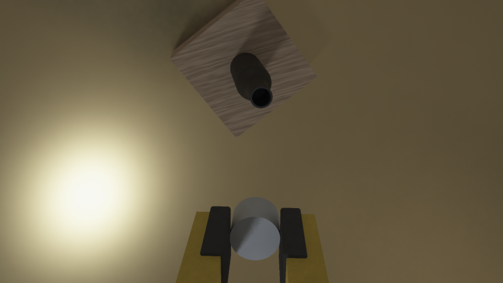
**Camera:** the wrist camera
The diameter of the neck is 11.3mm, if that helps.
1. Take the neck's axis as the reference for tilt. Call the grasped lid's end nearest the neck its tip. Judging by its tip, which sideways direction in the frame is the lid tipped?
Right

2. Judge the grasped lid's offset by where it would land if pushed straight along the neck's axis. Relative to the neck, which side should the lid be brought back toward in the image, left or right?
Right

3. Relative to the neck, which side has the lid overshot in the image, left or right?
Left

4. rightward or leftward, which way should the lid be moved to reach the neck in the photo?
rightward

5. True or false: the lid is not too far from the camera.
False

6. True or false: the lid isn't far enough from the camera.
False

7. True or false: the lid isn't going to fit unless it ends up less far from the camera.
True
